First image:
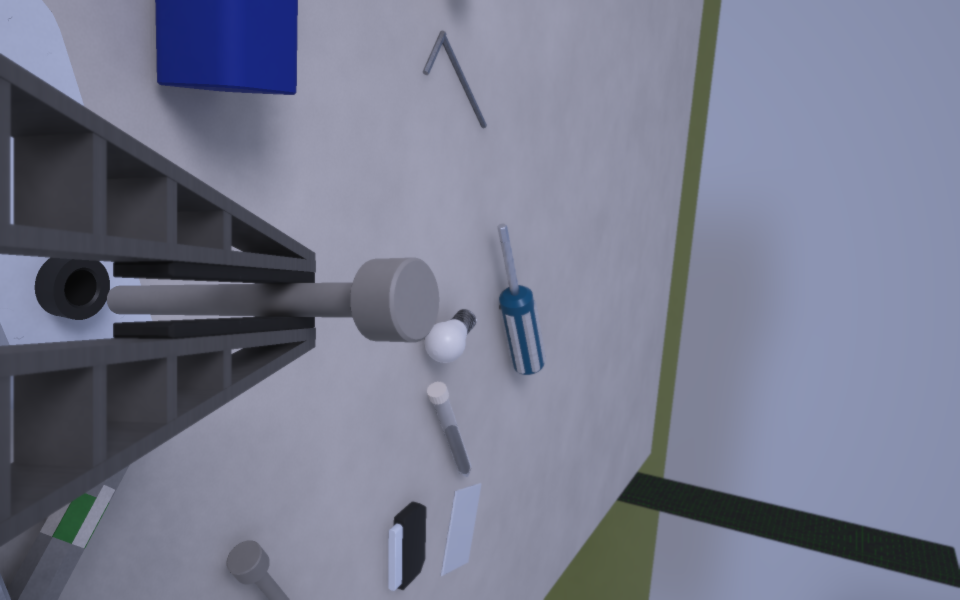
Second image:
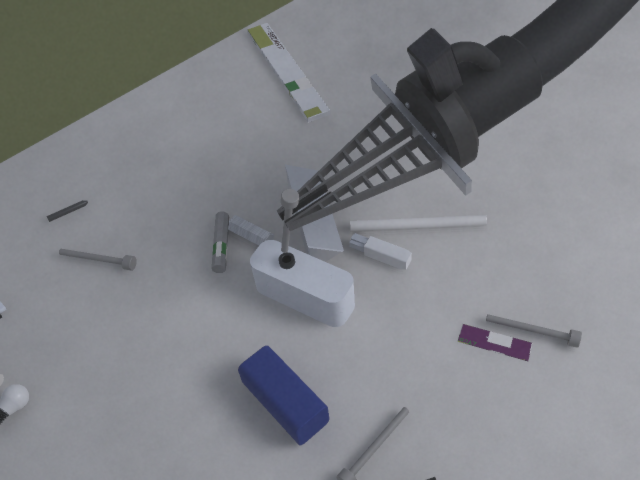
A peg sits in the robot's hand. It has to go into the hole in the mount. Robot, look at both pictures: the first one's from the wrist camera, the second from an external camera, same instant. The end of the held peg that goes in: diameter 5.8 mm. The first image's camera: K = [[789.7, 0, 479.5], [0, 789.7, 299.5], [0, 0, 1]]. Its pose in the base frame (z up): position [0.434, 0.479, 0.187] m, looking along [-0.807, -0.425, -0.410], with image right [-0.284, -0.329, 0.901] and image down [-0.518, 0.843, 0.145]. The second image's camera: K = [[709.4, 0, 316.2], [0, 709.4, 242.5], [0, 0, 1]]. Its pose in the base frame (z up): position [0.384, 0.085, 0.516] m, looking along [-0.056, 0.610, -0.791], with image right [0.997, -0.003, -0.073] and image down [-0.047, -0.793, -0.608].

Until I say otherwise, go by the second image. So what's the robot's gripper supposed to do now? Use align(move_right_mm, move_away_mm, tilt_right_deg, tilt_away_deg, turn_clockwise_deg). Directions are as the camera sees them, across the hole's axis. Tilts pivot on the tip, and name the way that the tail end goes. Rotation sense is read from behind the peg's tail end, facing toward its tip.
align(0.4, -0.9, -9, 5, 0)
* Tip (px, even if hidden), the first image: (118, 300)
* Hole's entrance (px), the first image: (82, 288)
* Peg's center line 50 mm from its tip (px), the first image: (301, 300)
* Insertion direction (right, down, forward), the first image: [-0.90, -0.14, 0.41]
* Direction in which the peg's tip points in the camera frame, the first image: [-0.86, 0.00, 0.51]
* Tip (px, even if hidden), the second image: (284, 250)
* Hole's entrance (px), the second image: (286, 258)
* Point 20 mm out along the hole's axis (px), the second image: (283, 244)
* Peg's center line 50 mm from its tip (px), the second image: (288, 214)
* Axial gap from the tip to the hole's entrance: 11 mm
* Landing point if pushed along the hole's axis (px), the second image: (285, 257)
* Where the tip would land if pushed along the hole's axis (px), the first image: (82, 292)
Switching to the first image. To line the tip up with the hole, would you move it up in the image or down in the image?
Up
